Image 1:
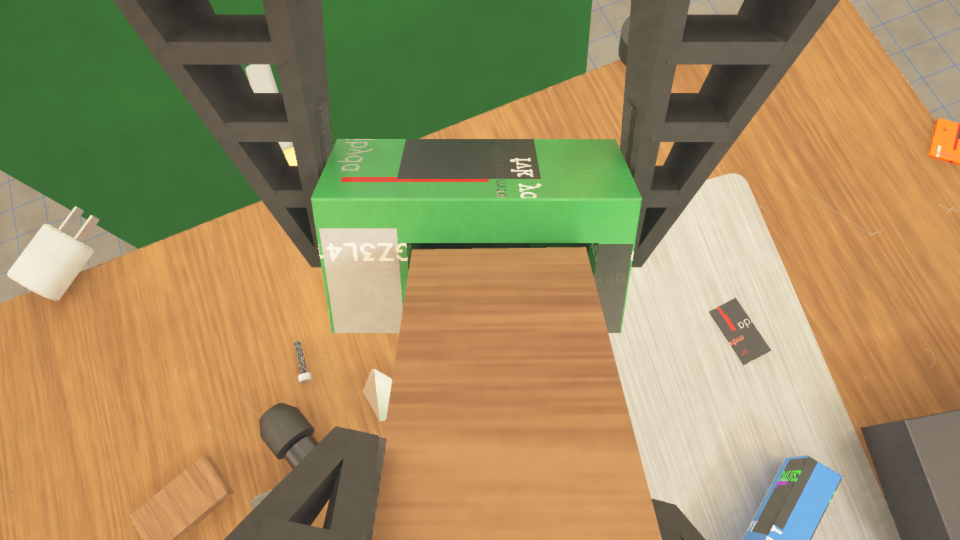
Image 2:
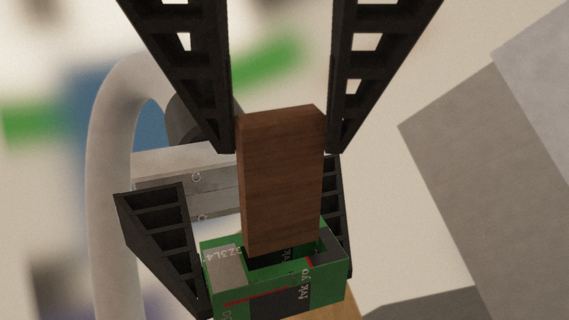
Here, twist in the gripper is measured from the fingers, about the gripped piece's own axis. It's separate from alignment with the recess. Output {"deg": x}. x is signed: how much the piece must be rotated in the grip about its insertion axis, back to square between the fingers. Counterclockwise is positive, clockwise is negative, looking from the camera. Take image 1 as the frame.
{"deg": -20}
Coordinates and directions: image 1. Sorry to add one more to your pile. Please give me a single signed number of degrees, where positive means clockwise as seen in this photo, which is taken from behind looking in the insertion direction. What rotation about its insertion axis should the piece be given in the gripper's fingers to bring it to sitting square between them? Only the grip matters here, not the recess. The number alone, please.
20
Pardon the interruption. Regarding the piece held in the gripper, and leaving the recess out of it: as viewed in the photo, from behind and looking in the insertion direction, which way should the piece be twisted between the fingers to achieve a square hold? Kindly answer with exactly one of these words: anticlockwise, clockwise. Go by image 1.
clockwise
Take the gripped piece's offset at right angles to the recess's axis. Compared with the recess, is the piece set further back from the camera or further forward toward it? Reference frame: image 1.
Further forward
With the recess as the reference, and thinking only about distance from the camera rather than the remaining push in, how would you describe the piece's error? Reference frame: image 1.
Closer to the camera than the target
